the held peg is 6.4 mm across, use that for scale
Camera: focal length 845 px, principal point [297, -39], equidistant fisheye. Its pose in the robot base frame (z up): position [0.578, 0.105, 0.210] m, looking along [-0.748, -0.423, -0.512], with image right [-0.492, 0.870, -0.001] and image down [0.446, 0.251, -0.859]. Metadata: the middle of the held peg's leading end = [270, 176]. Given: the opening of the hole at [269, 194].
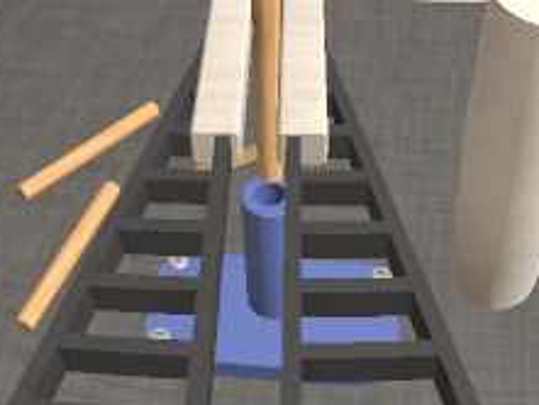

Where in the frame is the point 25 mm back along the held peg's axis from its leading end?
[268, 99]
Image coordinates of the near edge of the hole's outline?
[270, 206]
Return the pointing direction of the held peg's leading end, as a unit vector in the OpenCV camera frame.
[0.00, 0.86, 0.51]
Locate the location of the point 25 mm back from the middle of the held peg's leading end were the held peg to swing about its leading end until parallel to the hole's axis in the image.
[268, 100]
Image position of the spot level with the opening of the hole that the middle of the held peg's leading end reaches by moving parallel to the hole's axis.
[271, 192]
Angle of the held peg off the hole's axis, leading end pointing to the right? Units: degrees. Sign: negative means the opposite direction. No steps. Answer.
0
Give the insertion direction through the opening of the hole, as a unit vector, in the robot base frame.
[0.00, 0.00, -1.00]
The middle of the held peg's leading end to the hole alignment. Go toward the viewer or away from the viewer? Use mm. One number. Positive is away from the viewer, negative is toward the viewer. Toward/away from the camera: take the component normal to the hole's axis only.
-0.7
